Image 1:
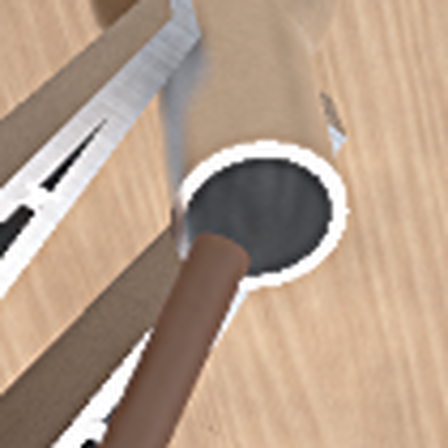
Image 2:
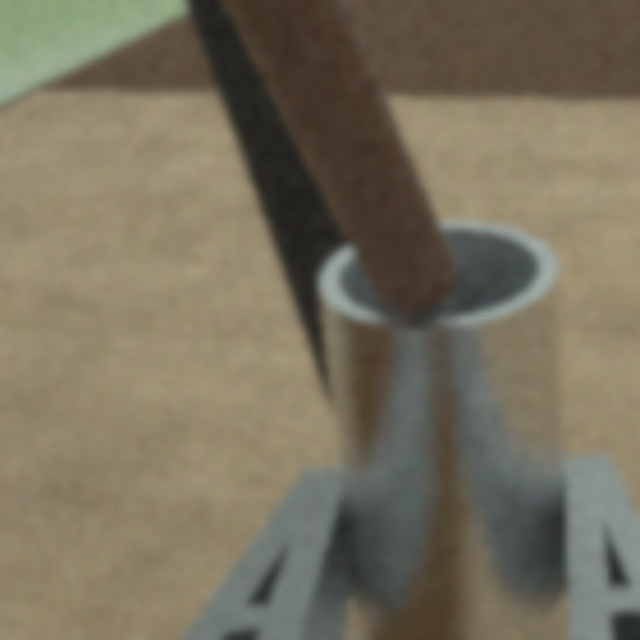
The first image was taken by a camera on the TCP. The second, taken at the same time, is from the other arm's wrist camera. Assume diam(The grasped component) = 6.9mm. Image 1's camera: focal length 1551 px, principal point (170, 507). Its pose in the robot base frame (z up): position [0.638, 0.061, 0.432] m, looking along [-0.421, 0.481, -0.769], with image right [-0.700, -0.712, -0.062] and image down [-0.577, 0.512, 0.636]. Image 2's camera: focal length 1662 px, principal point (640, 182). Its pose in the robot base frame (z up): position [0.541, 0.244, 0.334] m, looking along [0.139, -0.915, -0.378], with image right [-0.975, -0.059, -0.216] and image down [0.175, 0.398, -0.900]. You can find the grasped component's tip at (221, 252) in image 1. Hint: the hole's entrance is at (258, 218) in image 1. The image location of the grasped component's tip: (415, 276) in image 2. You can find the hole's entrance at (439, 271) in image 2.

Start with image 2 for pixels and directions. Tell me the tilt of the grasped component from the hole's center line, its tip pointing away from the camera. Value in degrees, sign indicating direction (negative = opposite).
33
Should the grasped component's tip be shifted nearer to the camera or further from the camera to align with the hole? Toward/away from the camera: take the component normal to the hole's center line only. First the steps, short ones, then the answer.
Image 2: tip at (415, 276), hole at (439, 271)
Image 1: tip at (221, 252), hole at (258, 218)
Let g be the gap along the axis, d the offset away from image 2's camera, and s the offset to the right in image 2
s ≈ -2.0 mm
In image 2 it looks -0.2 mm out along the axis: 0.9 g + 0.44 d = -0.2
In image 1 it looks 2.8 mm out along the axis: 0.62 g - 0.56 d + 0.55 s = 2.8
Solving: g = 2.1 mm, d = -4.7 mm
Final answer: Further
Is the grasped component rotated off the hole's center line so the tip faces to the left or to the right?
Right
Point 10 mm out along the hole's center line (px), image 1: (269, 276)
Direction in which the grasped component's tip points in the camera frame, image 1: [0.38, -0.87, 0.32]
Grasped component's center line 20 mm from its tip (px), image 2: (349, 137)
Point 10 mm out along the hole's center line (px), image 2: (431, 160)
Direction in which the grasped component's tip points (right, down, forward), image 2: [0.11, 0.53, 0.84]
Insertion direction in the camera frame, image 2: [0.02, 0.92, 0.40]
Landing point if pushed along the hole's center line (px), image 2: (416, 299)
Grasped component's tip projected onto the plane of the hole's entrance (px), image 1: (219, 240)
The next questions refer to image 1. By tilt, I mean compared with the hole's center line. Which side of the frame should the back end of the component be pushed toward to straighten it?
Right
